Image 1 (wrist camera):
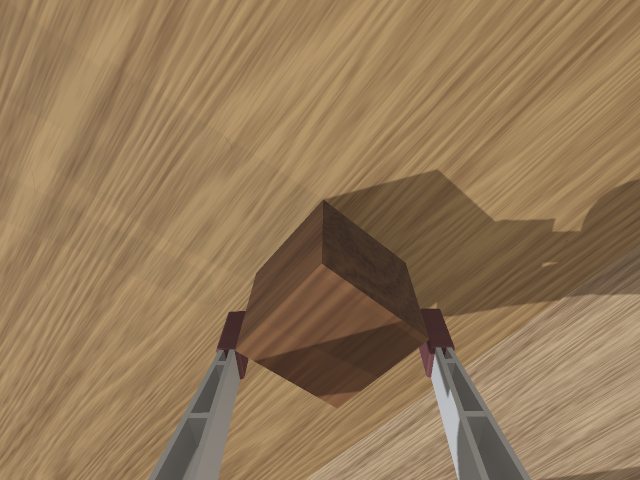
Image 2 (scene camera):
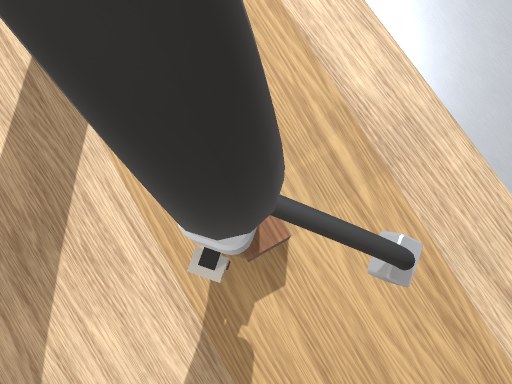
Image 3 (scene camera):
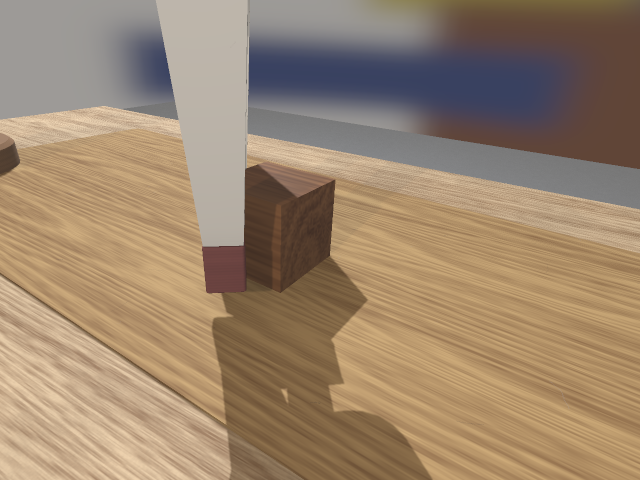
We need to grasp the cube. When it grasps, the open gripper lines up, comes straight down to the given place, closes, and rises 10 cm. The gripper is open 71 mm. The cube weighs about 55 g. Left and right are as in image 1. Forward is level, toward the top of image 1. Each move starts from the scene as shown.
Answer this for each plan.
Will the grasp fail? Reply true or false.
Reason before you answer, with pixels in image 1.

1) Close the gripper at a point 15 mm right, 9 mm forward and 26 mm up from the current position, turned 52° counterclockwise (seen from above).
Open fingertips: (319, 408) and (449, 293)
Their height above the table: 37 mm
Way in: clear.
The fingers overlap it by 8 mm from their tips.
Width at the pads: 45 mm
Once gripped, the pads press on it head-on.
Weight: about 55 g
Center of mass: (330, 301), 20 mm horizontally from the middle of where it's gripped
The pads can hold that.
Answer: false

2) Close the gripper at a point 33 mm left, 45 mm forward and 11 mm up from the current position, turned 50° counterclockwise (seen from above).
Open fingertips: (194, 307) and (303, 168)
Their height above the table: 22 mm
Way in: clear.
Between the pads: nothing. They close 9 mm to the side of it.
Answer: true

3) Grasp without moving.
Open fingertips: (251, 325) and (417, 323)
Their height above the table: 11 mm
Way in: clear.
The fingers overlap it by 34 mm from their tips.
They only catch its edge, so the first finger pushes it aside.
Answer: true

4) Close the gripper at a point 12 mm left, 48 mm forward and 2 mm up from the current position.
Open fingertips: (207, 229) and (402, 225)
Their height above the table: 14 mm
Way in: clear.
The fingers overlap it by 32 mm from their tips.
They meet a corner or a slope.
That's too steep for friction to hold.
Answer: true

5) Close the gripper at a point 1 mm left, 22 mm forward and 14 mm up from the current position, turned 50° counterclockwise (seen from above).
Open fingertips: (276, 359) and (397, 241)
Their height above the table: 25 mm
Way in: clear.
The fingers overlap it by 20 mm from their tips.
Width at the pads: 45 mm
Once gripped, the pads press on it head-on.
Weight: about 55 g
Center of mass: (330, 301), 0 mm horizontally from the middle of where it's gripped
The pads can hold that.
Answer: false
